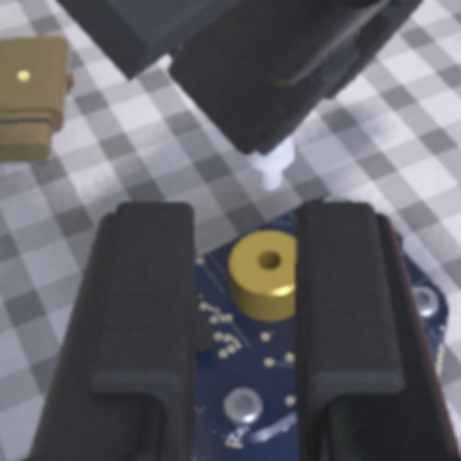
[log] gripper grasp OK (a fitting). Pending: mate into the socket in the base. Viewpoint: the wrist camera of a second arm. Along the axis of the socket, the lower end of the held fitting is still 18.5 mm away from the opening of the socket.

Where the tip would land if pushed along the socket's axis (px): (269, 260)
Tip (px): (269, 181)
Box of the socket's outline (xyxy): [257, 250, 281, 270]
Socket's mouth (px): (269, 260)
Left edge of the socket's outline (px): (257, 260)
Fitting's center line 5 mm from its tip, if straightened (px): (269, 158)
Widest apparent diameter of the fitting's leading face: 24 px
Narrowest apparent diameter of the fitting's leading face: 18 px
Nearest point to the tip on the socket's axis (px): (269, 181)
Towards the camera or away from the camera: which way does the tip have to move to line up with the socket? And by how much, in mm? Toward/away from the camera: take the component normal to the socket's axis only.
0 mm
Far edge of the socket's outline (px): (269, 250)
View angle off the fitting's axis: 43°
